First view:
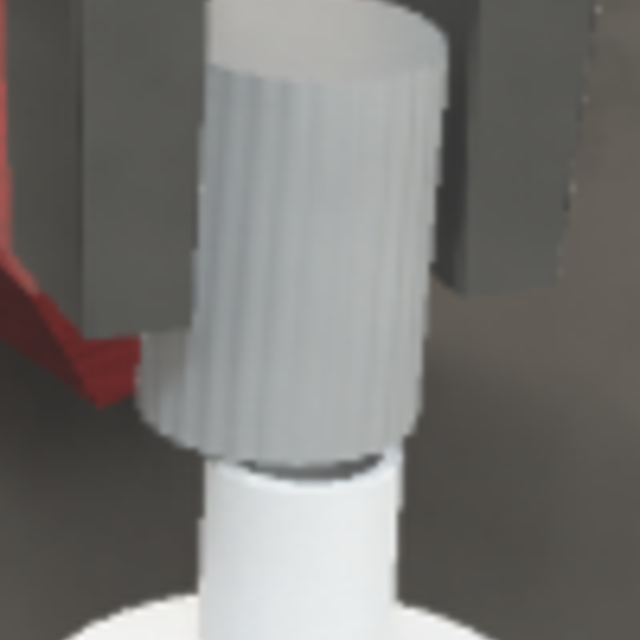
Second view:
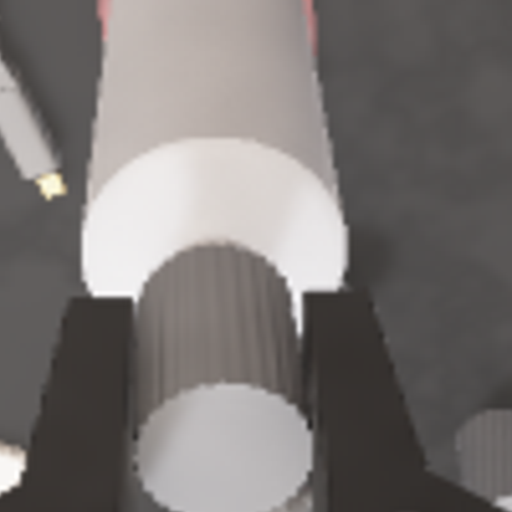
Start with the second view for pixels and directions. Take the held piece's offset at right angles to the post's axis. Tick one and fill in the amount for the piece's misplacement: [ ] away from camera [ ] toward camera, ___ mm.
Toward camera, 4.2 mm
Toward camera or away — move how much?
4.2 mm away from the camera.
